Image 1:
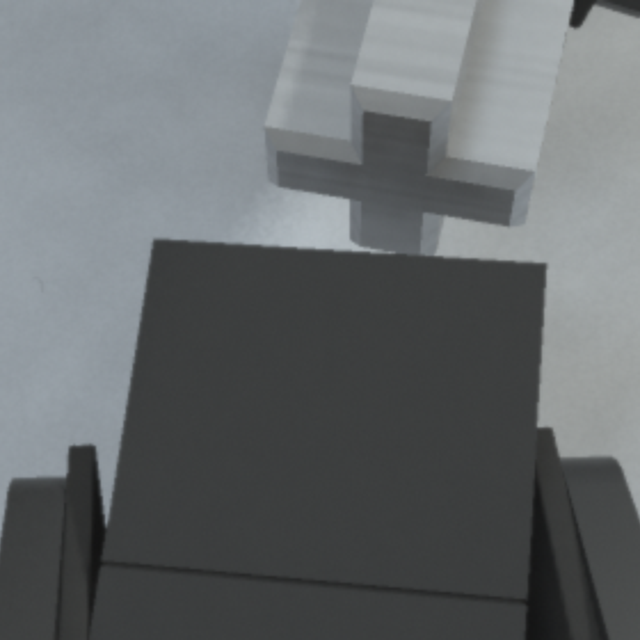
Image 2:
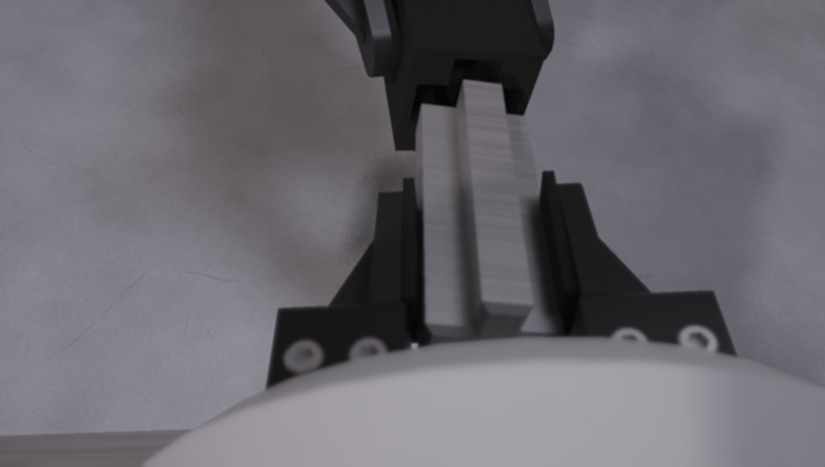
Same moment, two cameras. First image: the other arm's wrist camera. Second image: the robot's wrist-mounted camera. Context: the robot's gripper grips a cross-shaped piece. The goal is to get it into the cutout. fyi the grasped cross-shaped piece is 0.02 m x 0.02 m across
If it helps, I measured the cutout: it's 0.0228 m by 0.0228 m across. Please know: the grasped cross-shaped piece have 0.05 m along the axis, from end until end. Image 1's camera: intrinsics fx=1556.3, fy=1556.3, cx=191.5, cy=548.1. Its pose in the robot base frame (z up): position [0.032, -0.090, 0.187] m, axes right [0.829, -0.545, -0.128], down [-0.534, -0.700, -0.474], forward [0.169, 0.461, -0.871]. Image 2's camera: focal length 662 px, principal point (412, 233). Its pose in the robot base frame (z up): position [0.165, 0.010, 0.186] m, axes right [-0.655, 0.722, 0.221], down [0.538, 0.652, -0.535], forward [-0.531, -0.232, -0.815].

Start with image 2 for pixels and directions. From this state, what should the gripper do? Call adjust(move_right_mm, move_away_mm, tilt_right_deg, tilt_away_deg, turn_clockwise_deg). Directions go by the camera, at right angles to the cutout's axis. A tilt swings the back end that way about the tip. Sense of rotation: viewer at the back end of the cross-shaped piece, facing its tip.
adjust(0.1, 5.5, 7, 3, 0)
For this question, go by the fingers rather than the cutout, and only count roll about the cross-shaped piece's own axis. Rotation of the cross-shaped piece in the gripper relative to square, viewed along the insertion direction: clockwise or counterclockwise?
Clockwise
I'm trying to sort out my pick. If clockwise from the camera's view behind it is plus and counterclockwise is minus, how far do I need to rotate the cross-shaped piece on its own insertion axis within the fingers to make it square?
-13°
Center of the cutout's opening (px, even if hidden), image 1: (347, 344)
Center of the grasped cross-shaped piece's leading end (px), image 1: (393, 188)
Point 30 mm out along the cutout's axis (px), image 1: (382, 20)
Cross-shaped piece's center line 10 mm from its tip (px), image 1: (420, 79)
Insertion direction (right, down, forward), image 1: [-0.13, 0.93, -0.34]
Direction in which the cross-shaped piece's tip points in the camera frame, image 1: [-0.25, 0.91, -0.32]
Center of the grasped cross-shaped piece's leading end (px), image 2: (470, 120)
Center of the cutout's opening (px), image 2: (466, 105)
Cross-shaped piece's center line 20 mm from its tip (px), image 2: (476, 196)
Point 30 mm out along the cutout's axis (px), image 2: (496, 213)
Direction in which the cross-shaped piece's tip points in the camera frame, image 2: [0.00, -0.76, 0.65]
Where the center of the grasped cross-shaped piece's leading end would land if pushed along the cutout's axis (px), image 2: (460, 85)
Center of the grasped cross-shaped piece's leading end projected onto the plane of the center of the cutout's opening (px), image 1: (380, 314)
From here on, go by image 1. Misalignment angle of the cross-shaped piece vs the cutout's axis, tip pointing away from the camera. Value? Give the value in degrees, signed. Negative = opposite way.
0
